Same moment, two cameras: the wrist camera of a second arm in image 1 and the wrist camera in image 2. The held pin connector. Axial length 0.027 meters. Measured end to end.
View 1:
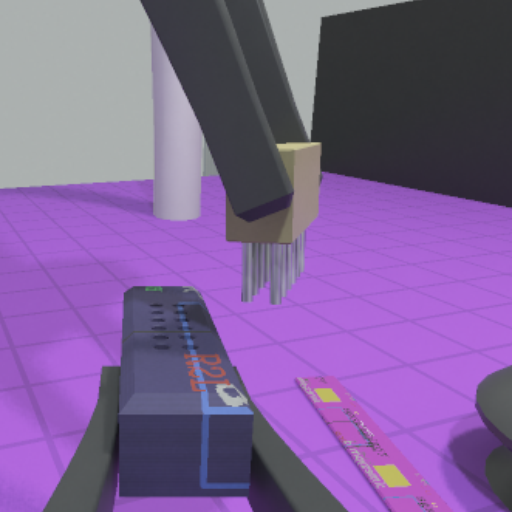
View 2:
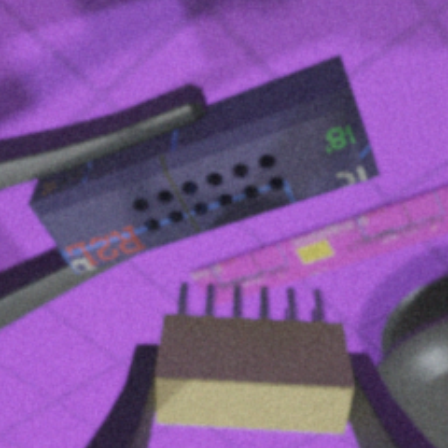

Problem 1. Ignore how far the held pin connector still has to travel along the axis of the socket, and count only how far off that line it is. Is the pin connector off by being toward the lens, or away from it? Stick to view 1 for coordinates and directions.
Away from the lens, 3.7 mm.
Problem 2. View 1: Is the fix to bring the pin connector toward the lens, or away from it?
Toward the lens, 3.7 mm.
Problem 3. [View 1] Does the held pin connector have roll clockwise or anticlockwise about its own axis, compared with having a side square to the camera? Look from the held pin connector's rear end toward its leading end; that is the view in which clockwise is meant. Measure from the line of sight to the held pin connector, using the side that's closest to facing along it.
clockwise
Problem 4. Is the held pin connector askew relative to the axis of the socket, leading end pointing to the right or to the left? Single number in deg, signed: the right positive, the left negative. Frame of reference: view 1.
2
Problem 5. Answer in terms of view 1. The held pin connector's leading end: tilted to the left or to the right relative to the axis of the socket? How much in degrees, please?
2° right
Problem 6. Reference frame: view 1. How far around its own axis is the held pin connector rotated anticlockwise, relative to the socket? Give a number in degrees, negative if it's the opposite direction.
-25
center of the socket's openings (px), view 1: (171, 323)
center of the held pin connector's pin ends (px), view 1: (275, 284)
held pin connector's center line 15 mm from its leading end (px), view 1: (277, 208)
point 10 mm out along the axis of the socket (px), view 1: (172, 274)
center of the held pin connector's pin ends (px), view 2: (250, 298)
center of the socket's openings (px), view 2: (207, 194)
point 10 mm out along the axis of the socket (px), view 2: (206, 227)
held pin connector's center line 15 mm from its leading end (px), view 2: (251, 355)
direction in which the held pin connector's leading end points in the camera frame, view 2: [0.05, -0.57, 0.82]
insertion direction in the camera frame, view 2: [0.04, -0.60, 0.80]
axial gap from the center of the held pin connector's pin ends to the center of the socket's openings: 7.9 mm
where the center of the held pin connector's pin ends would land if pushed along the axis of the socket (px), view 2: (249, 272)
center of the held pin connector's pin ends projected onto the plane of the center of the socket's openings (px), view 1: (273, 322)
